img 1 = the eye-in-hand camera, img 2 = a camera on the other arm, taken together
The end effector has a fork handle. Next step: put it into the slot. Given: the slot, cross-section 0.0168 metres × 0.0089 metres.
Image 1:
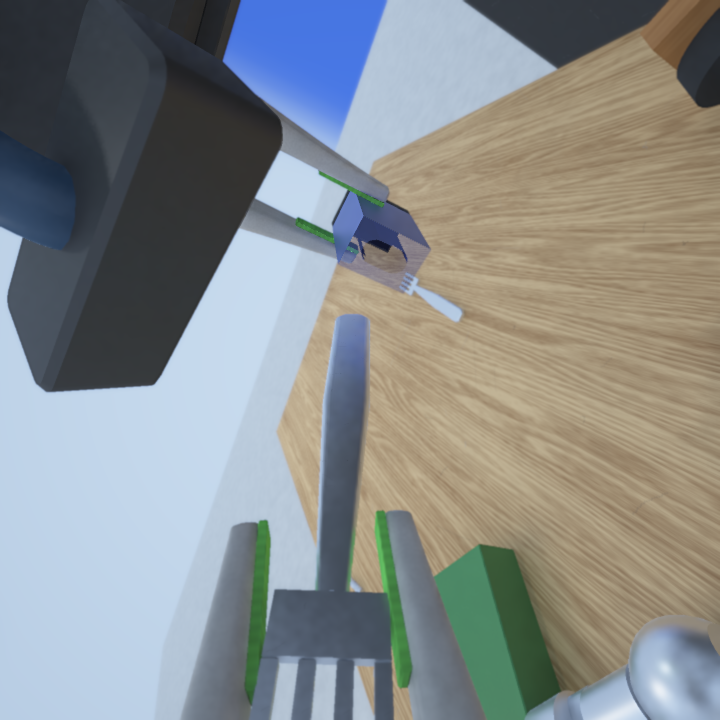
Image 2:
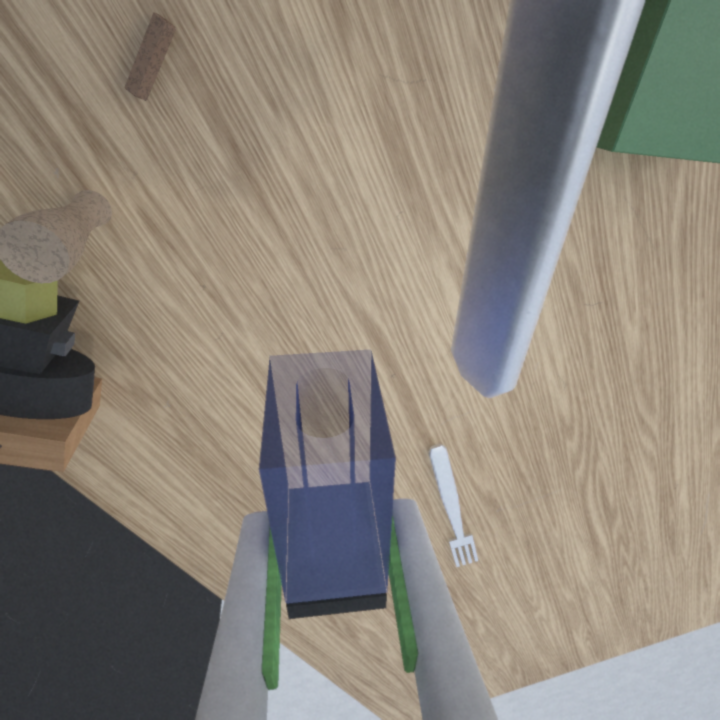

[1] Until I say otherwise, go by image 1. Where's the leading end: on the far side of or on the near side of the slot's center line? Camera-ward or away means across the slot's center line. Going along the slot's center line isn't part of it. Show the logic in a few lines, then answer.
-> Image 1: leading end at (353, 317), slot at (384, 257)
Image 2: leading end at (478, 382), slot at (324, 399)
Let g be the gap along the axis, d the offset away from image 1's camera, and s the offset to the right in image 1
s ≈ -16.2 mm
In image 1 it looks 16.0 mm out along the axis: 0.42 g + 0.9 d + 0.11 s = 16.0
In image 2 it looks 1.0 mm out along the axis: 0.76 g + 0.43 d + 0.49 s = 1.0
Solving: g = 0.8 mm, d = 19.4 mm
So: far side
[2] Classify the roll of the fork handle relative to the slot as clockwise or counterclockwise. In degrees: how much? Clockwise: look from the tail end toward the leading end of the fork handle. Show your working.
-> Across its leading end, its midline runs from (342, 317) to (363, 317)
Matched to the slot, that would run from (343, 313) to (361, 321)
So it's rolled about 26° counterclockwise
So: 26° counterclockwise
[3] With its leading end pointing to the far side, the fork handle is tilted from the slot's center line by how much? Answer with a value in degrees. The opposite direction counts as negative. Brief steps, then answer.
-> Leading end at (353, 317)
50 mm back along its center line: (347, 395)
If it were straight, that would be at (369, 409)
The difference has a component of 17.8 px to the near side
At about 2.74 px/mm, that's 17.8 / 2.74 = 6.5 mm
Its tail end leans asin(6.5 / 50) = 7° that way, so its leading end points to the far side
So: 7
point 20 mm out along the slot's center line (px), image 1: (394, 283)
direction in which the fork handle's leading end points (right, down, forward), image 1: [0.02, -0.50, 0.86]
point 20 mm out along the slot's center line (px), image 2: (316, 284)
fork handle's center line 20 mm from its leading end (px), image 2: (503, 280)
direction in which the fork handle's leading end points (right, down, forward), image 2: [0.02, 0.71, 0.71]
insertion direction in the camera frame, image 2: [0.00, 0.81, 0.58]
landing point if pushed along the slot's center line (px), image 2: (477, 385)
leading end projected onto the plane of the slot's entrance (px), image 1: (352, 316)
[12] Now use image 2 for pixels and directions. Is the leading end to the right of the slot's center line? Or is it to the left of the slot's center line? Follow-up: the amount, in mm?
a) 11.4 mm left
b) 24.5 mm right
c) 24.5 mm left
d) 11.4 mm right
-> b
